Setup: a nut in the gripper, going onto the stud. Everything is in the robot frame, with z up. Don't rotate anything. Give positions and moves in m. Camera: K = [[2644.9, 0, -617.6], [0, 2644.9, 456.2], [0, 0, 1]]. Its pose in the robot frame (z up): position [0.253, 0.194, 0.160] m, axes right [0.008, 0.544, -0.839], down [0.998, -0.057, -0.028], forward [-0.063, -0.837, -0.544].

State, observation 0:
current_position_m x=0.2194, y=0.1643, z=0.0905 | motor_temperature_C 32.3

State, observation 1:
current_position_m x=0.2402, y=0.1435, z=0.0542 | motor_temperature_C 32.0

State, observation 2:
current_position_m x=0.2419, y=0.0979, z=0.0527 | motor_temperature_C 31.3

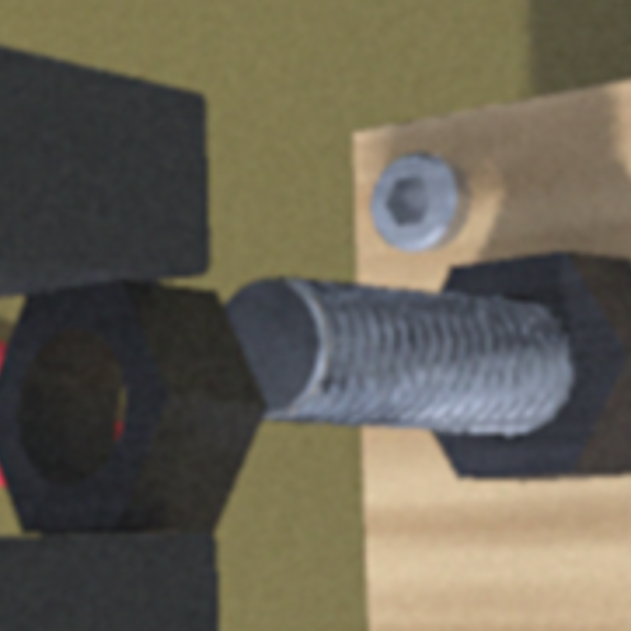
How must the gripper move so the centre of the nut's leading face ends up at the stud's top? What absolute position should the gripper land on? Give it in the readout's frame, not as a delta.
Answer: x=0.2381, y=0.0999, z=0.0475
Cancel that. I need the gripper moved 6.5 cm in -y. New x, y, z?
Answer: x=0.2419, y=0.0329, z=0.0527
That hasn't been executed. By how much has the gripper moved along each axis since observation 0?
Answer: x=0.0225, y=-0.0664, z=-0.0378
